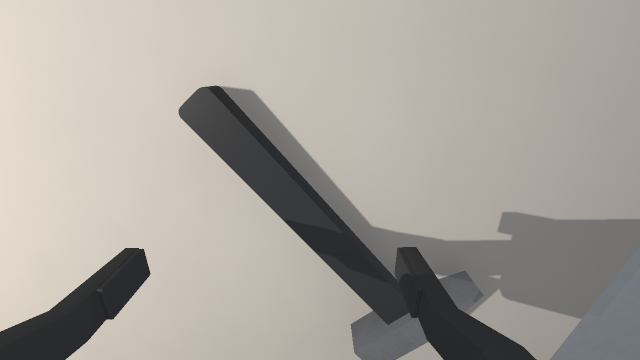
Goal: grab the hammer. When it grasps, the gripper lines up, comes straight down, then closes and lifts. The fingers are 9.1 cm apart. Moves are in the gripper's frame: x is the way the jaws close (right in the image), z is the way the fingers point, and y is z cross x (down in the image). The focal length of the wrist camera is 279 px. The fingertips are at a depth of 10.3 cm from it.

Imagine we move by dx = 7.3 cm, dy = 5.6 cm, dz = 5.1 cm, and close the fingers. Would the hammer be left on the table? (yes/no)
no

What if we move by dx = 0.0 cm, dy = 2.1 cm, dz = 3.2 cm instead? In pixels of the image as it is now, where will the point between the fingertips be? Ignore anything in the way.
[284, 255]

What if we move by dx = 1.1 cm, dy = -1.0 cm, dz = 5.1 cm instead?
[307, 182]

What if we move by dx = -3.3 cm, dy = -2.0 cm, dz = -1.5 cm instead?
[145, 236]

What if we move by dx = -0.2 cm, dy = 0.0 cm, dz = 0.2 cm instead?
[268, 257]
